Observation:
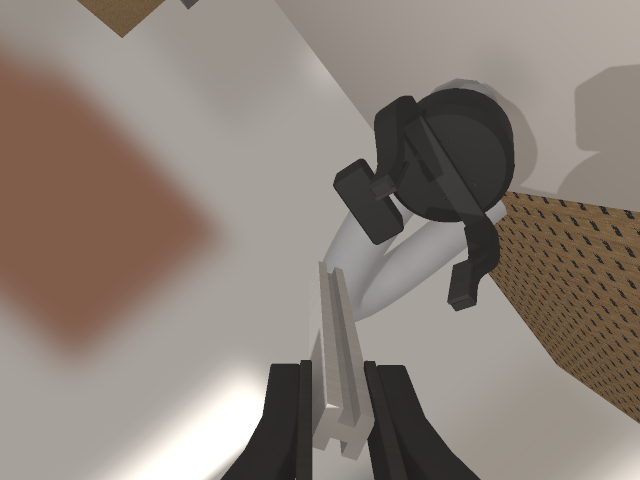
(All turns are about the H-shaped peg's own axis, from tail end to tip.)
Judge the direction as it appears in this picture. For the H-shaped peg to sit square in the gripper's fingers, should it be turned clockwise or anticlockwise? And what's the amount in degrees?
19.1° anticlockwise
